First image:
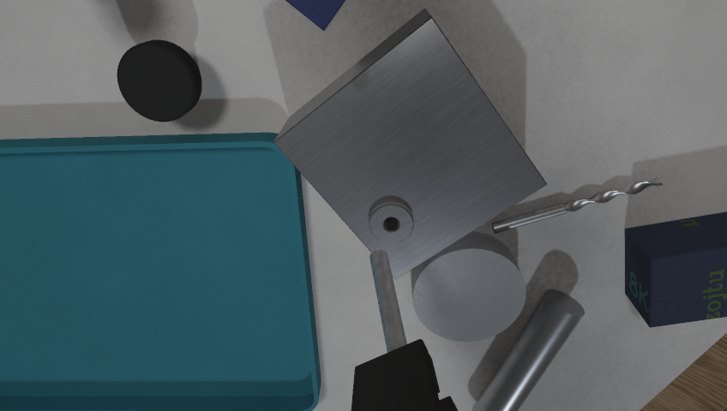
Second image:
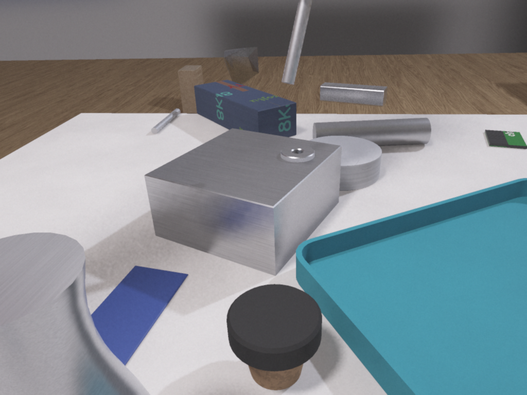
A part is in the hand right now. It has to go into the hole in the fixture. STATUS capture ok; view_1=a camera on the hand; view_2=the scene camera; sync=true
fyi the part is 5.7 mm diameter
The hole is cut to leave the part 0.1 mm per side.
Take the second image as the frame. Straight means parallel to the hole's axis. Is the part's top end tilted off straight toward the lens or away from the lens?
Away from the lens, 17.5 degrees.

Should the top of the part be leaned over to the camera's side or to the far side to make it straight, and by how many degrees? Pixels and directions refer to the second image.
To the camera's side, 17.5 degrees.

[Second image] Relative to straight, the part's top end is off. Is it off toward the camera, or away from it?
away

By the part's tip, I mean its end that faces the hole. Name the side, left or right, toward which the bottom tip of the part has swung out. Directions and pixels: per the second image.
left

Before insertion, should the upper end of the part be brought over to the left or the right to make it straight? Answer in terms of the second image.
left

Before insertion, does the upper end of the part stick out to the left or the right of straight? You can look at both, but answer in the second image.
right

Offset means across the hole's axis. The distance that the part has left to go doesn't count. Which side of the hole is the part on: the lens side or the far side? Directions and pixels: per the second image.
the lens side

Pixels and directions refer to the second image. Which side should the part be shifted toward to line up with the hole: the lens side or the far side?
the far side

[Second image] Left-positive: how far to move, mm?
-5 mm

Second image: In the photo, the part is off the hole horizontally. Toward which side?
The left side

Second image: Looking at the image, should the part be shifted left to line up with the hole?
No
